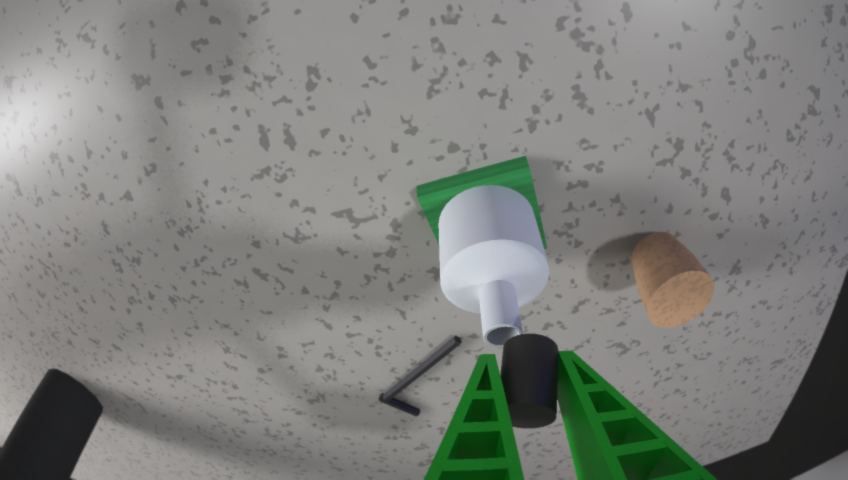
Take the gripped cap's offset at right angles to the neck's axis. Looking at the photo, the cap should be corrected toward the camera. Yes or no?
Yes
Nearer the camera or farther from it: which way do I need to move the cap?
Nearer the camera.
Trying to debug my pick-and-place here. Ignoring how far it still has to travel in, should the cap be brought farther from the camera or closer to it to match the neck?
Closer
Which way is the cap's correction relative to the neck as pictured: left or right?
Left
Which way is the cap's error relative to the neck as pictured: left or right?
Right
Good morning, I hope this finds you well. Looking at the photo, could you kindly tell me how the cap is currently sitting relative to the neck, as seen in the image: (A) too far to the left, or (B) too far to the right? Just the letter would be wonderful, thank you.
B
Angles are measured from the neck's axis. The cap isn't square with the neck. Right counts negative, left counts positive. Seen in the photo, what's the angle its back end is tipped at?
11°
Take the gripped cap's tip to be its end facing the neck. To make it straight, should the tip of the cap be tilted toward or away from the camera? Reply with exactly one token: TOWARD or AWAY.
TOWARD
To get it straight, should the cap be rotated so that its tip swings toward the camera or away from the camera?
Toward the camera
